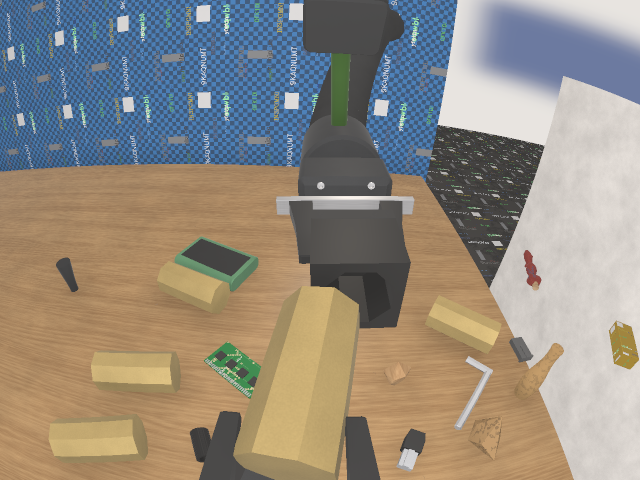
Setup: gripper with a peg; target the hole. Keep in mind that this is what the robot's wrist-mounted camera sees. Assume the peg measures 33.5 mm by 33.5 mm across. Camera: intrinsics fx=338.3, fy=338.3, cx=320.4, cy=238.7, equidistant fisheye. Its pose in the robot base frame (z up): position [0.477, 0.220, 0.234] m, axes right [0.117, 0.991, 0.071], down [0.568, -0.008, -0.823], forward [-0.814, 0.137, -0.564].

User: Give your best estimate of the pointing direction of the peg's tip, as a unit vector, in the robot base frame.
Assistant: [-0.96, 0.28, 0.04]
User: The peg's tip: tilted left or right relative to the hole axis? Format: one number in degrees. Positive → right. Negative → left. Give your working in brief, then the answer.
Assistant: Tip at [322, 313]
50 mm back along its center line: [299, 413]
If it were straight, that would be at [323, 415]
The difference has a component of 24.6 px left
At about 2.79 px/mm, that's 24.6 / 2.79 = 8.8 mm
Its tail end leans asin(8.8 / 50) = 10° that way, so its tip points right
Final answer: 10
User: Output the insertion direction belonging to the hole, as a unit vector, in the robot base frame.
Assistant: [-0.99, 0.11, 0.02]
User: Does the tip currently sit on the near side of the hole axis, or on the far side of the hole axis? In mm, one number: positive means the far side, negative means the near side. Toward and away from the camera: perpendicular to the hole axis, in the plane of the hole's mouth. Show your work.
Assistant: Tip at [322, 313], hole at [357, 299]
Gap along the axis ≈ 11.3 mm
Pushed straight in, it lands at [321, 295]
Its miss has a component of 6.1 px to the near side
Scale that way ≈ 1.45 px/mm
Offset = 6.1 / 1.45 = 4.2 mm
Final answer: -4.2
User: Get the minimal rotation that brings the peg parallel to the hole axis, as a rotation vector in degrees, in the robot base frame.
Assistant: [0, -1, 10]
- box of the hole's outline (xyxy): [322, 272, 394, 322]
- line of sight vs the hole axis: 46 deg
